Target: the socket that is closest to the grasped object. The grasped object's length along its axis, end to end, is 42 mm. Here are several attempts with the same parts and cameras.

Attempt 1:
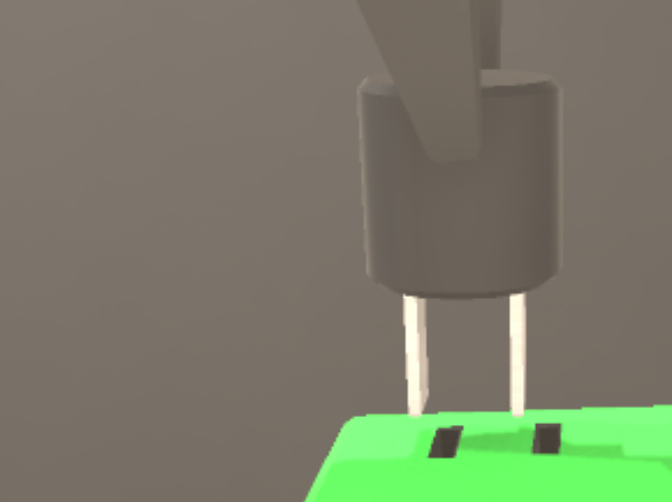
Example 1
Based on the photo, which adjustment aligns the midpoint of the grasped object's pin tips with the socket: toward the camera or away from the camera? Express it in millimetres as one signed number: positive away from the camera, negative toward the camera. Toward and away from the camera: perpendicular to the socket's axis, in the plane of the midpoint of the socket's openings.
-2.9
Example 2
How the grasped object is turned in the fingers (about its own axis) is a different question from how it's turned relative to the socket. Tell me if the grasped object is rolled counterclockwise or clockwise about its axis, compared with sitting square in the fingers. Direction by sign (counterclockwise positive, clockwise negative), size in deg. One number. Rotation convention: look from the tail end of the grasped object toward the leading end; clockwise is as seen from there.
0.0
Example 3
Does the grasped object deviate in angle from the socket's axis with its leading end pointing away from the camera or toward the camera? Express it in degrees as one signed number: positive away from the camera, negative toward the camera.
-2.0
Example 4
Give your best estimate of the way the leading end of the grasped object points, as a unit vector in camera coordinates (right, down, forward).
[-0.01, 0.97, 0.25]

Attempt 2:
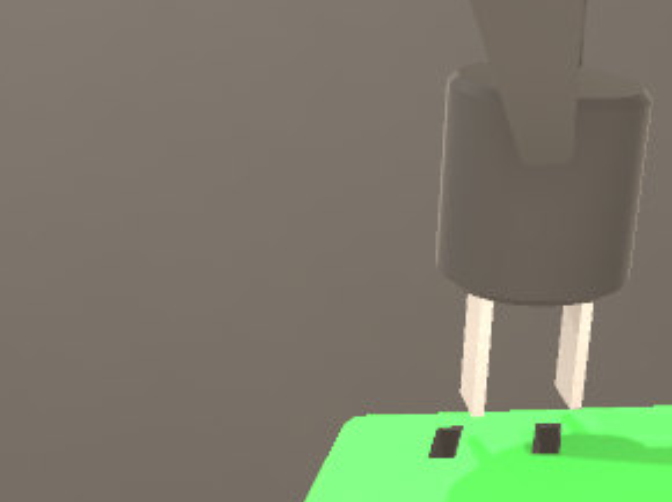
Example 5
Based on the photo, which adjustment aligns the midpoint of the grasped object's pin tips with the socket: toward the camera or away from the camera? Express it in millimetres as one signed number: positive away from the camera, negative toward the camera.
-2.7
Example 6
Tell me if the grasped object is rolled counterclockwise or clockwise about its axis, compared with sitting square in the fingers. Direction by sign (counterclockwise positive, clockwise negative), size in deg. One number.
20.6
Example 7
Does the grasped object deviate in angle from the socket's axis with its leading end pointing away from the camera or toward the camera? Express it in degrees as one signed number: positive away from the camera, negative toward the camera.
3.0
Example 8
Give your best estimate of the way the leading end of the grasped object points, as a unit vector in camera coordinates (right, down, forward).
[-0.11, 0.94, 0.32]

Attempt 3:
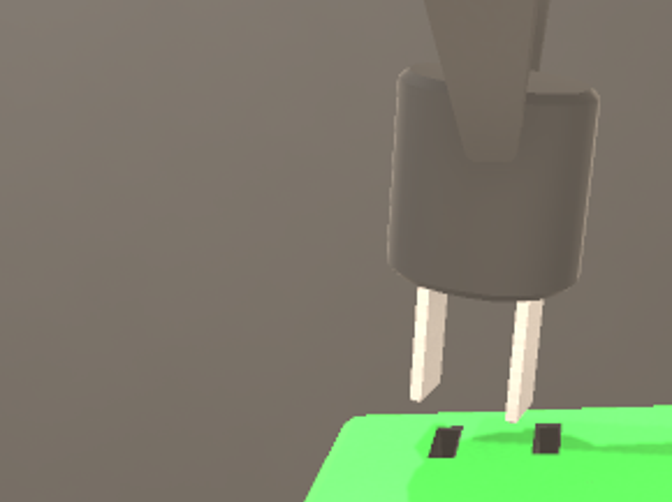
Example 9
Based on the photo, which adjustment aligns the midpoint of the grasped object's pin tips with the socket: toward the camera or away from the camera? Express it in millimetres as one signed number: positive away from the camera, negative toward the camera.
-3.5
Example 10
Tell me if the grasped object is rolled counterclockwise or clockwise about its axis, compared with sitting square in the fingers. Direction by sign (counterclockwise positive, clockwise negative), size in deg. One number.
-14.2
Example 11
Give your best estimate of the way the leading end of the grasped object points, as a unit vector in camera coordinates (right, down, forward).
[-0.12, 0.96, 0.27]

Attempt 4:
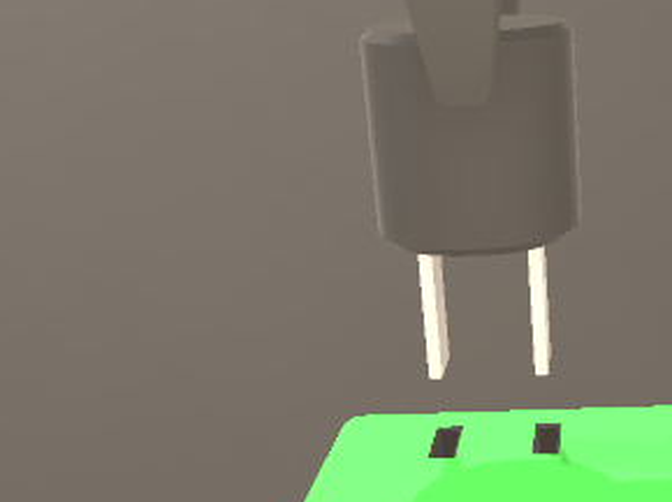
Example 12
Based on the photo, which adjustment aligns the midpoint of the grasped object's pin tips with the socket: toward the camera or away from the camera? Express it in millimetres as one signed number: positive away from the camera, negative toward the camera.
0.0
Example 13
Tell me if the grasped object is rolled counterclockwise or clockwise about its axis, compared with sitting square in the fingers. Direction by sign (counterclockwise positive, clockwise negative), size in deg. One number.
0.0
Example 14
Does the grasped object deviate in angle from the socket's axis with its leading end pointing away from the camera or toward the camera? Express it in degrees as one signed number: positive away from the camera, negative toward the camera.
0.0
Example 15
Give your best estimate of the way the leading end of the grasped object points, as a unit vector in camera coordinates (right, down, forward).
[0.04, 0.96, 0.29]

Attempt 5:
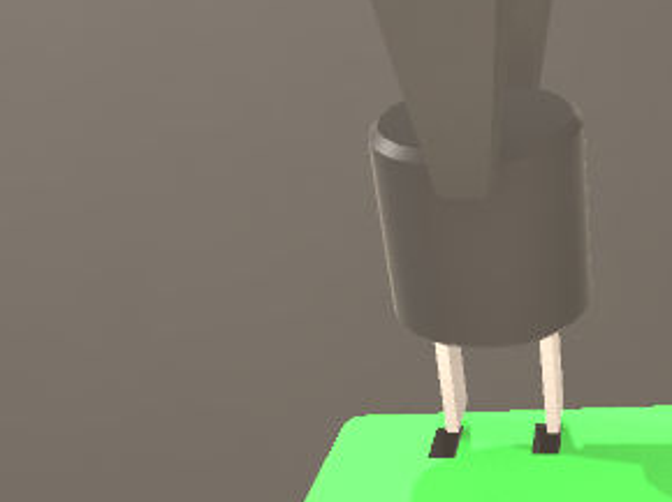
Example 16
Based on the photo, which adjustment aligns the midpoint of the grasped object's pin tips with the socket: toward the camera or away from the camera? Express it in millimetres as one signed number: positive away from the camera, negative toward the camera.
-3.5
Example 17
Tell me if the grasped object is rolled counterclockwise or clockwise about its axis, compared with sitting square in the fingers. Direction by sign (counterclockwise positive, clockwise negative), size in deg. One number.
0.1
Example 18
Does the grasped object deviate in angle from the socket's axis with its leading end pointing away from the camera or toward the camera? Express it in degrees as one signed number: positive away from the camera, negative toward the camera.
11.2
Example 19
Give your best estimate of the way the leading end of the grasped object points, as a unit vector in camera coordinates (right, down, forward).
[0.04, 0.88, 0.47]

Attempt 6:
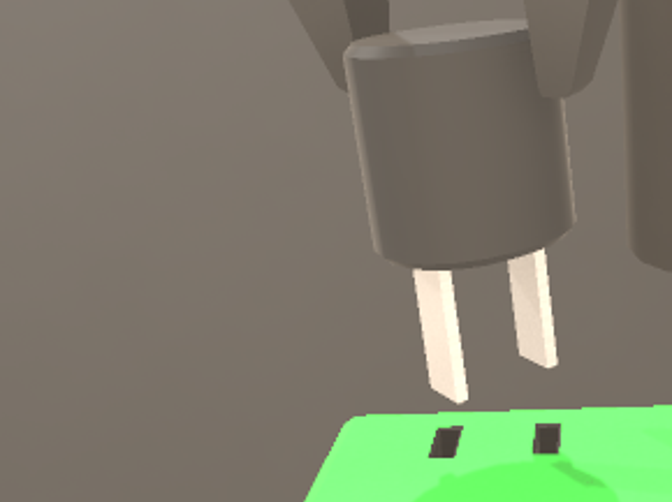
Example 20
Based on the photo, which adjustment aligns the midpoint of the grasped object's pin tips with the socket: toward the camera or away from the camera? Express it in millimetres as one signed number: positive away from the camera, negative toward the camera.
1.7
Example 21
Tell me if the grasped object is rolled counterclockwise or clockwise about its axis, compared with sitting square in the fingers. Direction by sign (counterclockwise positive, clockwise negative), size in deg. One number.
-28.5
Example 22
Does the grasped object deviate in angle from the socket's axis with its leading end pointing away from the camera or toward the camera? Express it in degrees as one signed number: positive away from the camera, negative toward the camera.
-0.5
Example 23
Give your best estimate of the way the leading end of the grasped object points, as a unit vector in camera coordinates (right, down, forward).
[0.09, 0.95, 0.29]

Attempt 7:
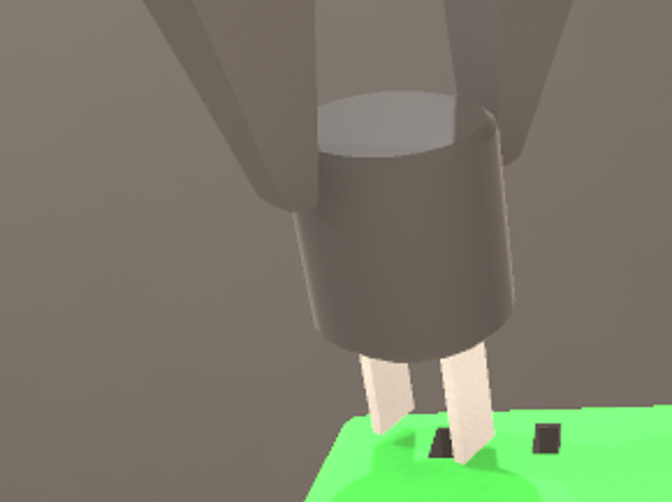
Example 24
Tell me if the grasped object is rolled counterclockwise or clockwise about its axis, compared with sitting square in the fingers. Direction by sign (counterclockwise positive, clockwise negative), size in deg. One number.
16.5
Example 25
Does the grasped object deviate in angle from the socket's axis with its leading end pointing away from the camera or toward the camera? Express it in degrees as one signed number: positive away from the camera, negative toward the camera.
9.6
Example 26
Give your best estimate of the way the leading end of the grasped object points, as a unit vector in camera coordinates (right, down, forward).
[0.05, 0.89, 0.45]

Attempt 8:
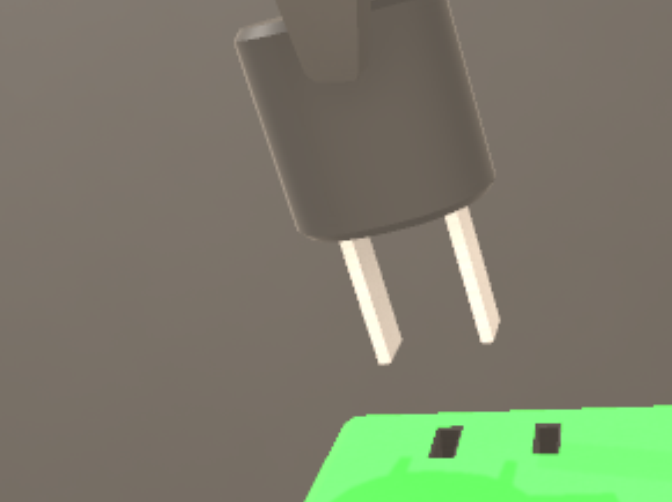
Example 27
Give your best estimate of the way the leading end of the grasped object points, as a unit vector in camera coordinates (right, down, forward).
[0.23, 0.93, 0.29]
